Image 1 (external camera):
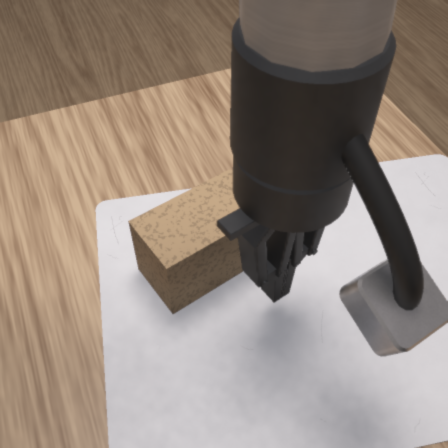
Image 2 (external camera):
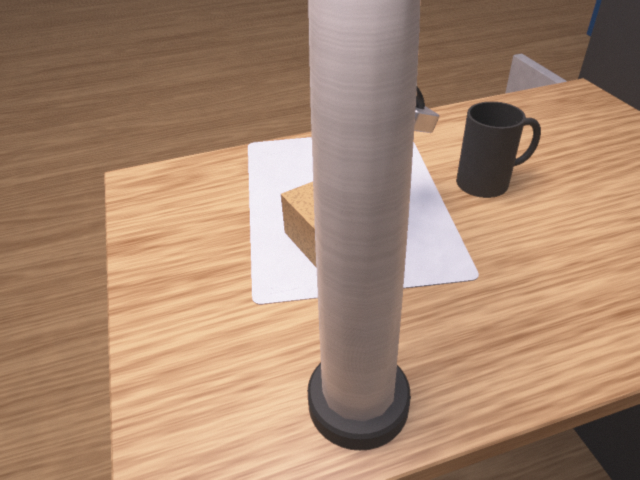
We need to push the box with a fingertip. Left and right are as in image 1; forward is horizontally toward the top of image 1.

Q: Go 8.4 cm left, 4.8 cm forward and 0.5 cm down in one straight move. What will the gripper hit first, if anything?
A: The box
